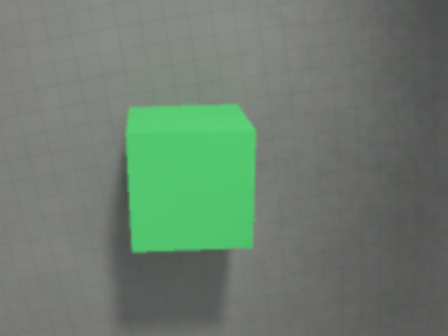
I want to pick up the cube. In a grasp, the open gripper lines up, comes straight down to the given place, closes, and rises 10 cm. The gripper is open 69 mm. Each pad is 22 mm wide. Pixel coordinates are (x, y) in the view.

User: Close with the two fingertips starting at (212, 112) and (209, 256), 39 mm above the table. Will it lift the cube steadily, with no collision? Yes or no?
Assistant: Yes
